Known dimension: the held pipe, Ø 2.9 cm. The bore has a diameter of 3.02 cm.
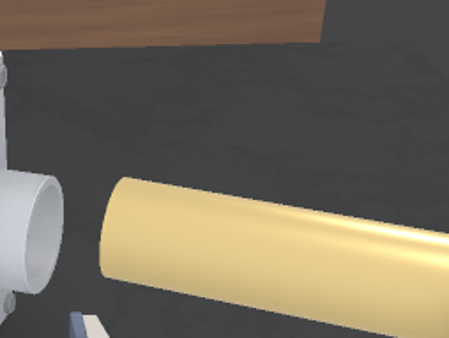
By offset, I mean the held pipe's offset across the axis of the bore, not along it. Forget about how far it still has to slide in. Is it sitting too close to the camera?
Yes
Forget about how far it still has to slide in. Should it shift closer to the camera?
No
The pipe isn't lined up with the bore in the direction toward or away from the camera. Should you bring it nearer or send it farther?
Farther
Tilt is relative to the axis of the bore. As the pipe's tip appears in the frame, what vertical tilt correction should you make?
Tip tilted down
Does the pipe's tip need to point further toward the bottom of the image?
Yes
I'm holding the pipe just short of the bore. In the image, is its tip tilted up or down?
Up
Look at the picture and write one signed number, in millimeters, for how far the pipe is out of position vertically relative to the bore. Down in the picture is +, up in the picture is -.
-5.6 mm
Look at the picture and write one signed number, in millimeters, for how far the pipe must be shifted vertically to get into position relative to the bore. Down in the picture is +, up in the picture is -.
+5.6 mm
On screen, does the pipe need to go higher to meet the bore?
No
